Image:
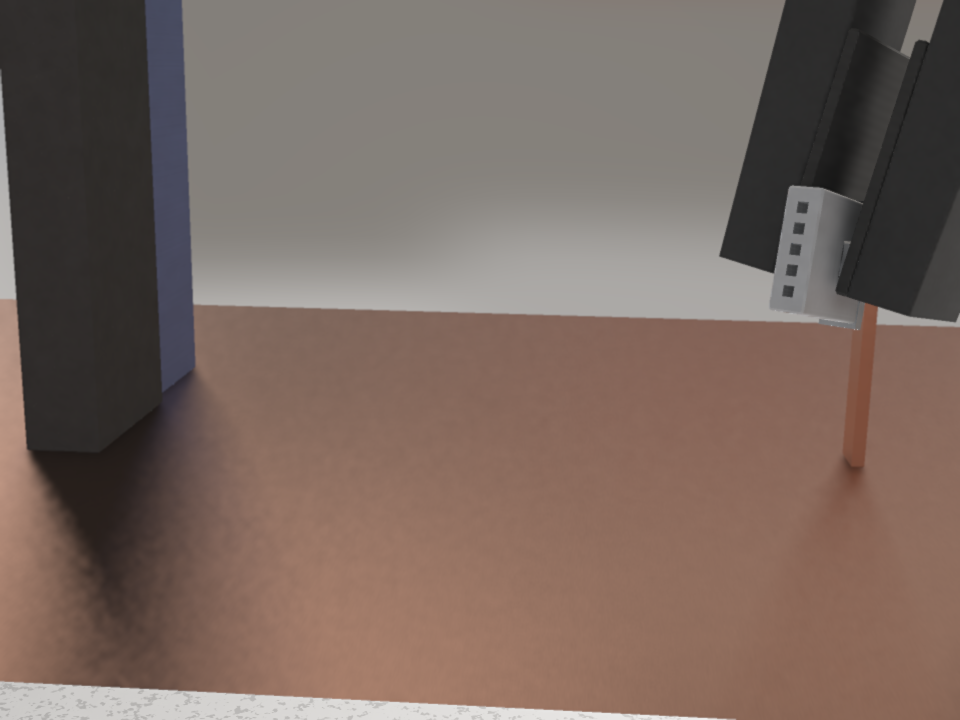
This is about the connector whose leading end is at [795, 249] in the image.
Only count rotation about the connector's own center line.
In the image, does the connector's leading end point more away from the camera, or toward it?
Toward
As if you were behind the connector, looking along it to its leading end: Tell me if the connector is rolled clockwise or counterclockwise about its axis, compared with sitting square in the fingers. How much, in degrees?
9° clockwise
